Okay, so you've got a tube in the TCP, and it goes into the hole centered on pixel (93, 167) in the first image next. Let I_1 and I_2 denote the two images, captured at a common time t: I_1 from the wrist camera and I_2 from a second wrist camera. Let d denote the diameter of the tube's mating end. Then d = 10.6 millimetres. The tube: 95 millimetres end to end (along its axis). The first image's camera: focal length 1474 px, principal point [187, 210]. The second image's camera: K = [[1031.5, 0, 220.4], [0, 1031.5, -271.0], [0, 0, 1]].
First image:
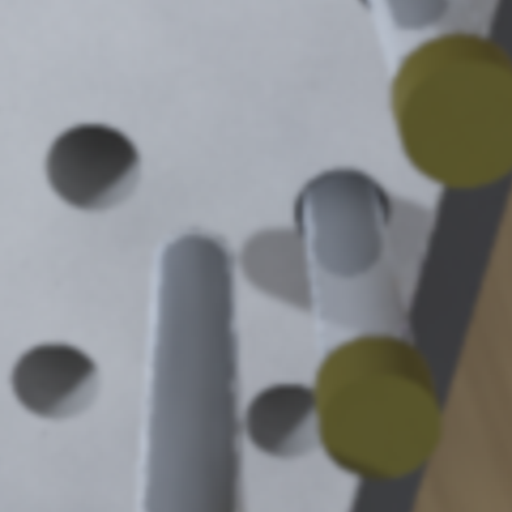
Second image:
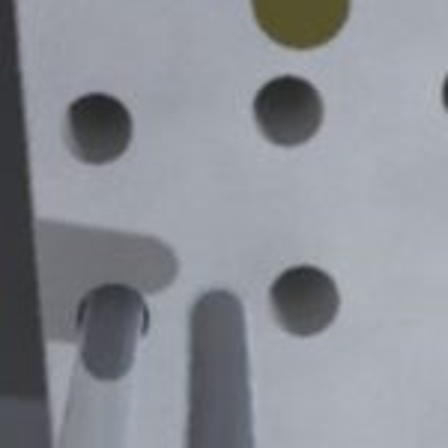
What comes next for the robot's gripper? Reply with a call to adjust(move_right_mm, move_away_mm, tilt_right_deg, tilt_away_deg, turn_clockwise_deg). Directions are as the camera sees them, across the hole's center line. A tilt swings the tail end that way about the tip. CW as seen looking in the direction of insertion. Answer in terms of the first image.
adjust(-14.6, -6.8, -1, 0, 0)
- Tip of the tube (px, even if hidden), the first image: [194, 260]
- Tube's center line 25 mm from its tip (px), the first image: [192, 358]
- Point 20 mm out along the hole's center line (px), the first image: [80, 232]
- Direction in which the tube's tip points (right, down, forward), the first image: [0.01, -0.42, 0.91]
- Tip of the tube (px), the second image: [218, 310]
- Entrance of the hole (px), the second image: [303, 301]
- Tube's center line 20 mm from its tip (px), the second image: [220, 387]
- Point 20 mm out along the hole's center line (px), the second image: [316, 371]
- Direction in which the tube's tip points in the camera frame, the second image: [-0.01, -0.01, 1.00]
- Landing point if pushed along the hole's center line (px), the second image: [217, 276]
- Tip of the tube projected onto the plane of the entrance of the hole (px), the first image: [195, 225]
